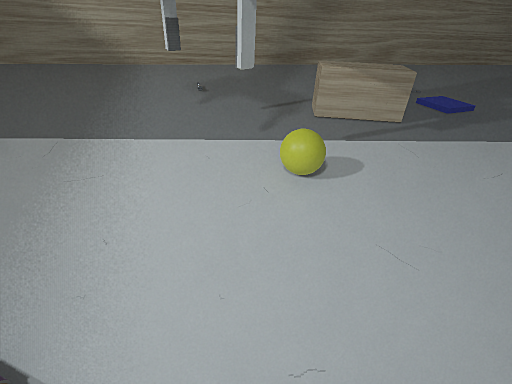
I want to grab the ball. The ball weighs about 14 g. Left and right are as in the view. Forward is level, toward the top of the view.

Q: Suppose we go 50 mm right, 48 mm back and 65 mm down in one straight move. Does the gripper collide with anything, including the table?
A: Yes.
